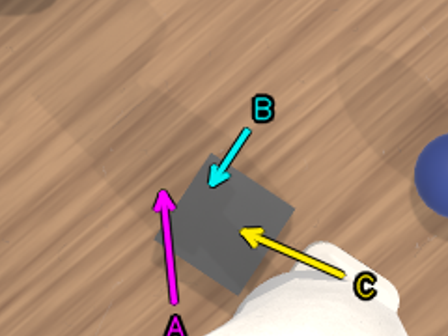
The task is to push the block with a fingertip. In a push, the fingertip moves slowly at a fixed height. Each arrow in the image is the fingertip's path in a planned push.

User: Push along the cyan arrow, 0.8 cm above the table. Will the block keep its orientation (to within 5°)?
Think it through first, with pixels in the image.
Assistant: The push goes from [247, 131] to [212, 183].
In the image, it goes mostly down.
The center of mass is at [225, 223].
The push's line passes left of the center of mass.
Pushing down, left of the center of mass, turns it counterclockwise.
Answer: No
